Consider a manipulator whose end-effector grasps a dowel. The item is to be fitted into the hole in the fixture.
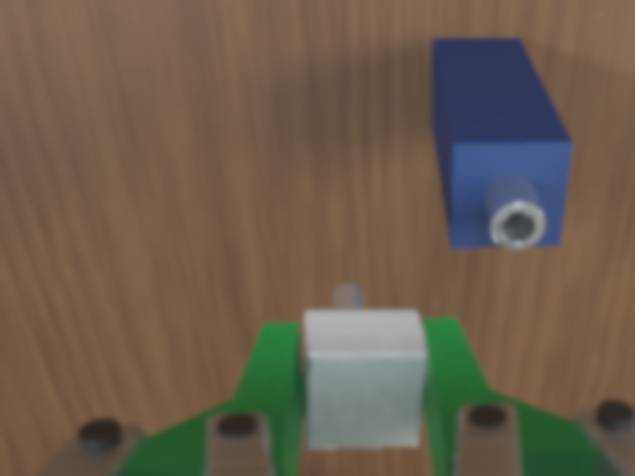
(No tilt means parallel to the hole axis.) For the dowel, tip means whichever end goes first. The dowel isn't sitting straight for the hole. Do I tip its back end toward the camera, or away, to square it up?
Away

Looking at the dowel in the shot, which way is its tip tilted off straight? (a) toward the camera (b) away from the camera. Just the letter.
b

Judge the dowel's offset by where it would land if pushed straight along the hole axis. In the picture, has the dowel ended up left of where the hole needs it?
Yes

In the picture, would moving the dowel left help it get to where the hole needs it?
No

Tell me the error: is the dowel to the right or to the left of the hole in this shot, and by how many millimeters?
To the left, 32.7 millimeters

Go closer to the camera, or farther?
Closer.

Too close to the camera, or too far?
Too far.

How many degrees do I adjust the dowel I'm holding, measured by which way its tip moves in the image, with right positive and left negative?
7°

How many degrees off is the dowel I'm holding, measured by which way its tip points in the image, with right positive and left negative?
-7°

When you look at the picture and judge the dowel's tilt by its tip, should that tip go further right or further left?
The tip should go further right.
